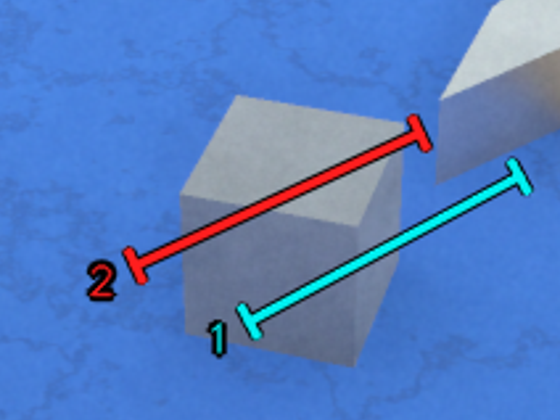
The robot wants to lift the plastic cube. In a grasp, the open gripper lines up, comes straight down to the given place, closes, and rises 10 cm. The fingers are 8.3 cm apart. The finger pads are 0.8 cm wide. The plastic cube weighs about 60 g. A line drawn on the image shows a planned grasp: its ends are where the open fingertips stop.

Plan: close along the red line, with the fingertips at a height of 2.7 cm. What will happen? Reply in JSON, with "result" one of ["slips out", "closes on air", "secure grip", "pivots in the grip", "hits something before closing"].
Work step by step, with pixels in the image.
Open fingertips: (135, 265) and (419, 133)
Way in: clear.
The fingers overlap it by 1.4 cm from their tips.
Width at the pads: 5.1 cm
Once gripped, the pads press on it about 15° from head-on.
Weight: about 60 g
Center of mass: (294, 229), 0.5 cm horizontally from the middle of where it's gripped
The pads can hold that.
Answer: {"result": "secure grip"}
